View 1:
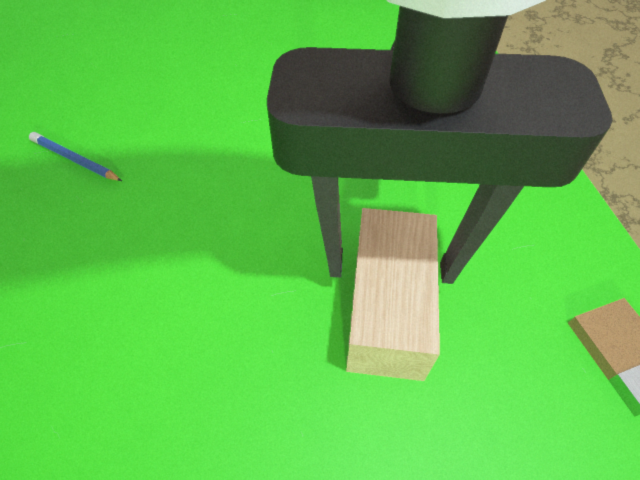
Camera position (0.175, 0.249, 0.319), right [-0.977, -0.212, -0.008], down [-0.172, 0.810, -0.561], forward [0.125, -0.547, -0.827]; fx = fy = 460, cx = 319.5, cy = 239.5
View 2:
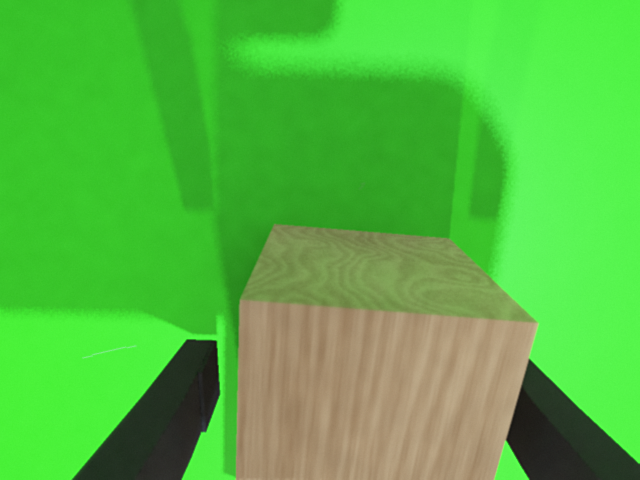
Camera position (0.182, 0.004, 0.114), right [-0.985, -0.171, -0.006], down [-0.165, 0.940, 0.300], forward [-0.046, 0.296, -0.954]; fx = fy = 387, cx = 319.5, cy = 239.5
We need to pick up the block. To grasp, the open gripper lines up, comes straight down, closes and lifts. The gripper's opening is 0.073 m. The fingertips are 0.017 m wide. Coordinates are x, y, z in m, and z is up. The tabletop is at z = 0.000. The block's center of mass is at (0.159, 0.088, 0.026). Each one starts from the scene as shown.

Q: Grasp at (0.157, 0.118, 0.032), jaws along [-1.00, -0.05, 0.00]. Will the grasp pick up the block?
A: Yes

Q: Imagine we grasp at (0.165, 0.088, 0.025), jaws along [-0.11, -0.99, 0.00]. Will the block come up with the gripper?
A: No

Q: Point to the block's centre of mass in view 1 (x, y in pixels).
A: (392, 291)

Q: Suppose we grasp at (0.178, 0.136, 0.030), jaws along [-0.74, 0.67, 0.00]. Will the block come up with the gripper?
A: No.

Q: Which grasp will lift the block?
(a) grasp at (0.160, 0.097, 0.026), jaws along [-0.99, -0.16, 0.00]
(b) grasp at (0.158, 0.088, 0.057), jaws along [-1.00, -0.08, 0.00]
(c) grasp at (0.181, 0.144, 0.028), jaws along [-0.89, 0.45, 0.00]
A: (a)

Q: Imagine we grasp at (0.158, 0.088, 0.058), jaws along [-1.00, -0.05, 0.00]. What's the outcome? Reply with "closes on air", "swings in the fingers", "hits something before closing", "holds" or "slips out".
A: closes on air

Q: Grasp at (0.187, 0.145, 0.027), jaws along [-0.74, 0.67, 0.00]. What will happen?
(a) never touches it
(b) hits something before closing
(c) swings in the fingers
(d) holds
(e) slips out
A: e

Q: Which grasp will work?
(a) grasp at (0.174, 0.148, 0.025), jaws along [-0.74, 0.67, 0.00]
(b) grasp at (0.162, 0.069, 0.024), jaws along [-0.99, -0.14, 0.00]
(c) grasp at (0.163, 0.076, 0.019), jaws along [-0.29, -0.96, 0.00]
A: (b)
